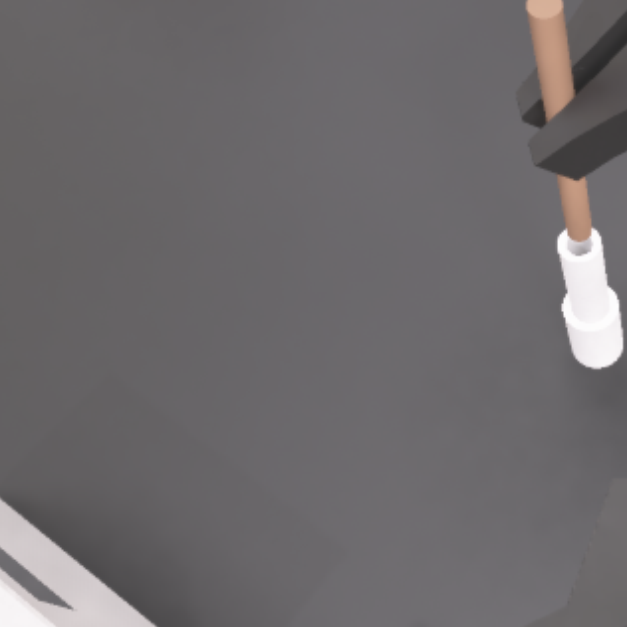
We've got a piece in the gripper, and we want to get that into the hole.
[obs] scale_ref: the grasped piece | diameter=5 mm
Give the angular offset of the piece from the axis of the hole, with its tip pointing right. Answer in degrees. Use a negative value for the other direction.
-1
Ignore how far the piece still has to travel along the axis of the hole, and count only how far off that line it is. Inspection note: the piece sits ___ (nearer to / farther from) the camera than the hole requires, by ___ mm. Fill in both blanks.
Nearer to, 1.9 mm
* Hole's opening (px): (579, 243)
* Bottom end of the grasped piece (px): (579, 230)
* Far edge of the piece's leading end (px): (577, 220)
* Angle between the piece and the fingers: 46 degrees
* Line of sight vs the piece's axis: 32 degrees
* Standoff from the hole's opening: 7.6 mm
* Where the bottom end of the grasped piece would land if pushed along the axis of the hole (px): (583, 250)
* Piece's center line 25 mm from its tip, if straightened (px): (565, 152)
